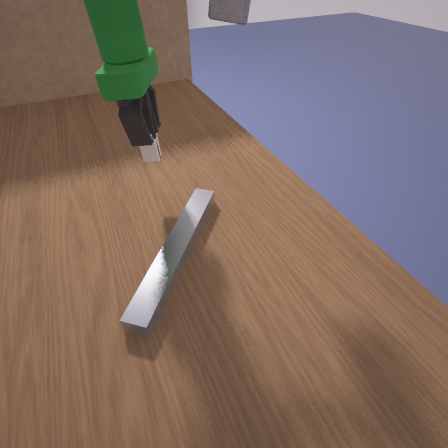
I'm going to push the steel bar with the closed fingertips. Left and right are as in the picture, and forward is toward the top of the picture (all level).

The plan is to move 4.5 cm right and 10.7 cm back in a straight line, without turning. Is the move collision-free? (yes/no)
yes
